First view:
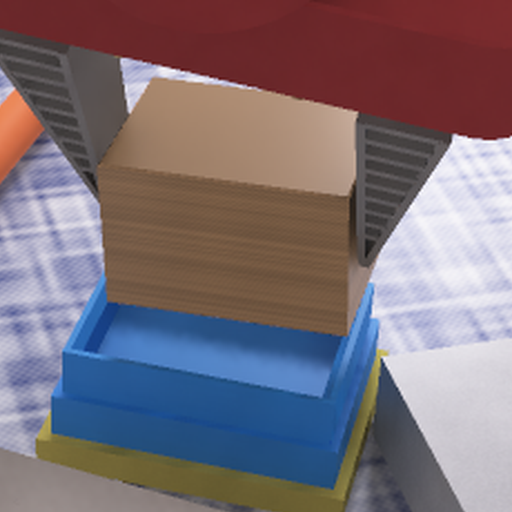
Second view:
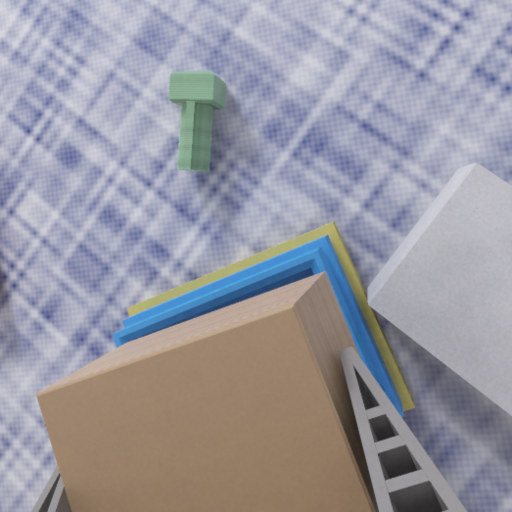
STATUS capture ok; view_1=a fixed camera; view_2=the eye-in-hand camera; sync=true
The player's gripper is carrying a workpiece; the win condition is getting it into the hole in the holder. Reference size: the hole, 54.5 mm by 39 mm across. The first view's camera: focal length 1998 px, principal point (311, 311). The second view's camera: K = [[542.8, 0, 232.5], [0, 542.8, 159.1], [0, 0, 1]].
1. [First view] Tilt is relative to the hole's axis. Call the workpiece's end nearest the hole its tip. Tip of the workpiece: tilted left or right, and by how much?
Right by 4°
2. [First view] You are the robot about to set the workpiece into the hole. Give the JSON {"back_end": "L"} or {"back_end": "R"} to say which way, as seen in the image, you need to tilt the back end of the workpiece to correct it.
{"back_end": "R"}
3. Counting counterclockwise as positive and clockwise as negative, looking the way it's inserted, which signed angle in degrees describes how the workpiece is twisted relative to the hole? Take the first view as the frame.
-2°
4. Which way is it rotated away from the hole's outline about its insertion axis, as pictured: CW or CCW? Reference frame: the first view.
CW
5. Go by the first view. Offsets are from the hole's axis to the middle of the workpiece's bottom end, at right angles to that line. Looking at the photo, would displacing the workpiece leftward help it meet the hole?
Yes
